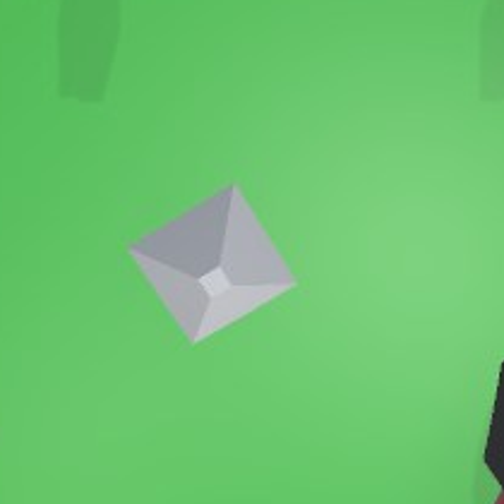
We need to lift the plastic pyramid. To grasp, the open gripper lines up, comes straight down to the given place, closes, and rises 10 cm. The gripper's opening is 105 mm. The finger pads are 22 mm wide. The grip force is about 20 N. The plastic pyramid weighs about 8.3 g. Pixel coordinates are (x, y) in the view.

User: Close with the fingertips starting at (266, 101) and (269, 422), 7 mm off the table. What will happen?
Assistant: It slips out of the fingers as they lift.
